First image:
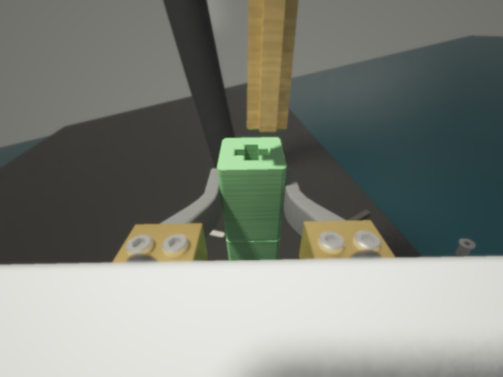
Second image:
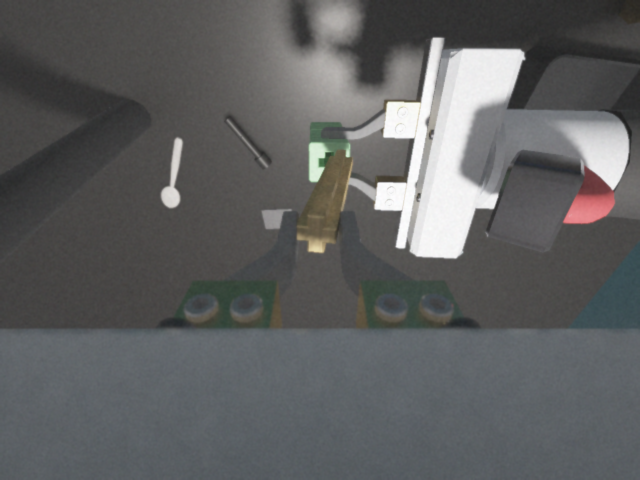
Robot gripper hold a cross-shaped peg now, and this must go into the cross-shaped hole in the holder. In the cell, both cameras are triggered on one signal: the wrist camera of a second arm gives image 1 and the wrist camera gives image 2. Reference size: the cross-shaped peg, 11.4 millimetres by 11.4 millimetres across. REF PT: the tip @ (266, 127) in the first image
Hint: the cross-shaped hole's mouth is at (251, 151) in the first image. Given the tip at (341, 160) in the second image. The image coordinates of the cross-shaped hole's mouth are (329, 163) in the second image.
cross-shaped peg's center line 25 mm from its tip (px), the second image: (336, 175)
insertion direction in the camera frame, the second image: [-0.02, -0.53, 0.85]
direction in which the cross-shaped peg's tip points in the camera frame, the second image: [0.15, -0.49, 0.86]

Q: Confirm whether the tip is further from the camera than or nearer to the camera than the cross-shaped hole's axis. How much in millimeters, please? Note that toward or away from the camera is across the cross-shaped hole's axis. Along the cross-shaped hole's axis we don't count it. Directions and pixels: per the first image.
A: nearer, 5.5 mm

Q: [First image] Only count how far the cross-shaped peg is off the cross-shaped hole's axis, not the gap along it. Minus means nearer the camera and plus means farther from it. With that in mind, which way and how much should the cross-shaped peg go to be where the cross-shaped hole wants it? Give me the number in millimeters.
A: +5.5 mm

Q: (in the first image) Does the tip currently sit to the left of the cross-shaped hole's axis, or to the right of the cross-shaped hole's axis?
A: right

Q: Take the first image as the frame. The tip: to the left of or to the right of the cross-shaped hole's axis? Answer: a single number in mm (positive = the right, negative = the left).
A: 4.6
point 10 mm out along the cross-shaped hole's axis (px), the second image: (330, 168)
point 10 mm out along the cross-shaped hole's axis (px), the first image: (251, 123)

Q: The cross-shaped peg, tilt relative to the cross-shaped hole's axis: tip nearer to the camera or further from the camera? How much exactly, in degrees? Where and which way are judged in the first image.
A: nearer, 10°

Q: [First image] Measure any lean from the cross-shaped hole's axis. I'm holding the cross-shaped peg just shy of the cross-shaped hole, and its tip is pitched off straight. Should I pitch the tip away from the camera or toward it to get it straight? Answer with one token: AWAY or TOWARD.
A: AWAY
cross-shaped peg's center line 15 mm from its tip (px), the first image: (269, 71)
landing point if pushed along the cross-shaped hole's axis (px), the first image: (265, 159)
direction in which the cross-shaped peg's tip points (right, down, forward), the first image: [-0.02, 0.88, 0.47]
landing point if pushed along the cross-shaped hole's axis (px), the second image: (339, 154)

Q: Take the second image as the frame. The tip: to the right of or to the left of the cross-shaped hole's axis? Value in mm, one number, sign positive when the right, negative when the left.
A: 6.5

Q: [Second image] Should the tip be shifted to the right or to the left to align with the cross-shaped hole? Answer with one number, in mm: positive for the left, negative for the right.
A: 6.5
